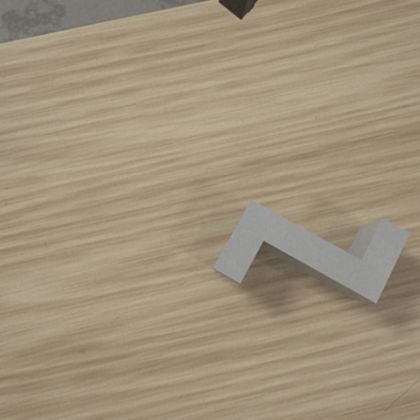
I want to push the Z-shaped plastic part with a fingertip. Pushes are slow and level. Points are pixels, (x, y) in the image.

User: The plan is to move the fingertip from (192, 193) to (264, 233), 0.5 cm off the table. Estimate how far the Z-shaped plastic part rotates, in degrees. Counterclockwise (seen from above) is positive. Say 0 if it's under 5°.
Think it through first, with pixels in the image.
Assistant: In the image, it goes mostly right.
The center of mass is at (305, 252). Projected to the push's height, it's at (301, 253).
The push's line passes through the center of mass.
Pushing right, through the center of mass, slides it with almost no turn.
Answer: 0
